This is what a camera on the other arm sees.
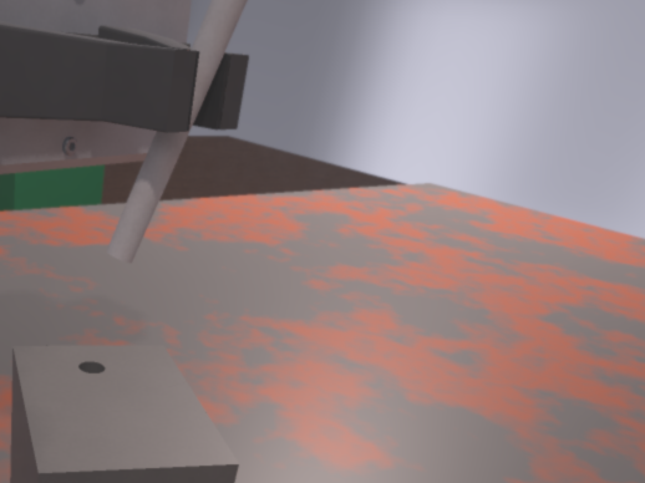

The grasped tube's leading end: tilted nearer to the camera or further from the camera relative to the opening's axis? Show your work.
If it were straight, the grasped tube would be seen about 73° from end-on
It's seen about 79° from end-on
Its back end leans 79 - 73 = 6° further from the camera, so its leading end points nearer to the camera
=> nearer
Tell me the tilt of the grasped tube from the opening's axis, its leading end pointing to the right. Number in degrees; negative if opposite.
-17
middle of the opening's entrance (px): (91, 367)
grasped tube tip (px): (119, 256)
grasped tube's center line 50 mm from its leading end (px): (221, 19)
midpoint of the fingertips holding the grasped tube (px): (208, 92)
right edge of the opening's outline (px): (105, 368)
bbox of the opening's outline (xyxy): [78, 361, 105, 373]
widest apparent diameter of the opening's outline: 27 px
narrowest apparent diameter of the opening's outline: 12 px
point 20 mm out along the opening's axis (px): (98, 289)
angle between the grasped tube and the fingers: 101°
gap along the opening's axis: 27.5 mm
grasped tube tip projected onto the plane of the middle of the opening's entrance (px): (107, 364)
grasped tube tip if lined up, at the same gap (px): (101, 257)
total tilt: 18°
